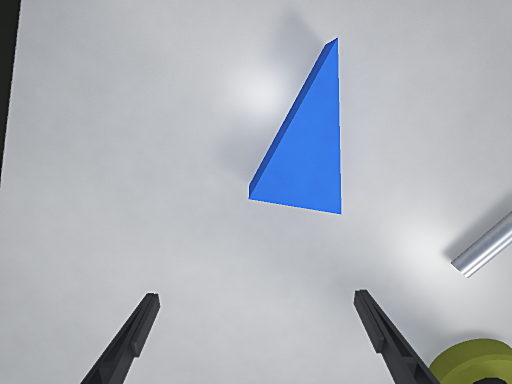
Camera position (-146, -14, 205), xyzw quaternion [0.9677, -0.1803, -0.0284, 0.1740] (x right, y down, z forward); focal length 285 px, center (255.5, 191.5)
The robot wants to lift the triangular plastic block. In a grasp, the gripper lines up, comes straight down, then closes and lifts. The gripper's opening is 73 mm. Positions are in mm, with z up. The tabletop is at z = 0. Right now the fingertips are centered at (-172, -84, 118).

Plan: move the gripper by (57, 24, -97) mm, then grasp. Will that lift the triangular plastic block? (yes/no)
yes

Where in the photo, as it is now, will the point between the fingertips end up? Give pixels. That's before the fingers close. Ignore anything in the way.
(324, 138)

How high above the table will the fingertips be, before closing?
21 mm
